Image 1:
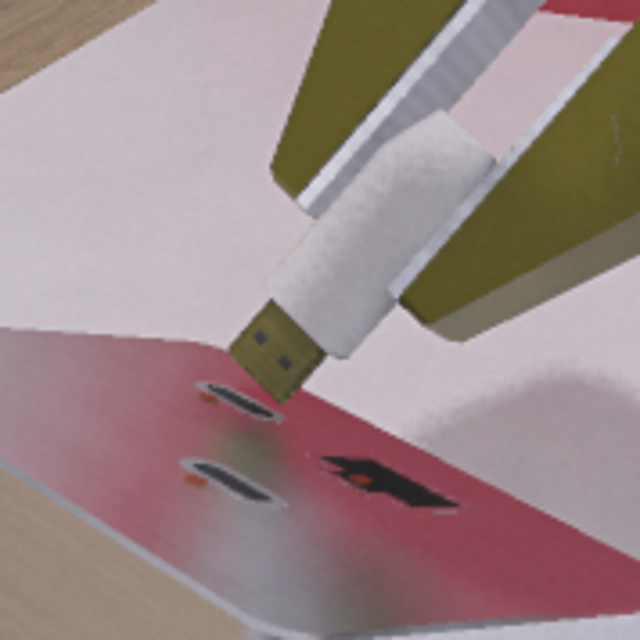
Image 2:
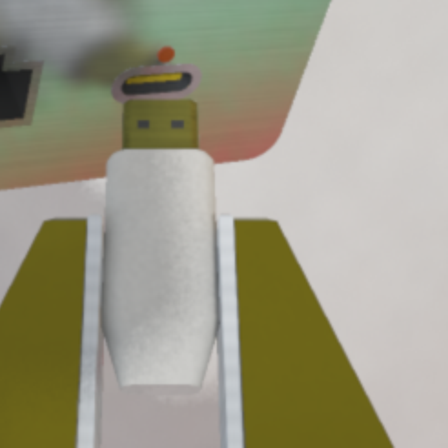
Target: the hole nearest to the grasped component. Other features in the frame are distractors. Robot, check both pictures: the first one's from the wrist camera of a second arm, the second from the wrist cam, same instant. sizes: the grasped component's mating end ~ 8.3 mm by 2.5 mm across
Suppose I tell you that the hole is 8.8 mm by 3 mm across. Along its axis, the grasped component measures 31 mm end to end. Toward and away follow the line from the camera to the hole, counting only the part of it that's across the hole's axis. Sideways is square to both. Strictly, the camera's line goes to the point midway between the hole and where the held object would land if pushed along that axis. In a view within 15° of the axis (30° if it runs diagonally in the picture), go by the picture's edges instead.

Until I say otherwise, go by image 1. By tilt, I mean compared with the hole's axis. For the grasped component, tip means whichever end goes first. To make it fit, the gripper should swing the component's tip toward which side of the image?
Right
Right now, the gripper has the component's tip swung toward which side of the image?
Left
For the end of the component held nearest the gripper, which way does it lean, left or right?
right
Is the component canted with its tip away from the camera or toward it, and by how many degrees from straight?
Tip toward the camera, 2°
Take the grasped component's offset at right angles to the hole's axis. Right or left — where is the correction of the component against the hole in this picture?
Left
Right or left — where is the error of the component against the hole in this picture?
Right
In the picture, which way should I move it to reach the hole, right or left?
left
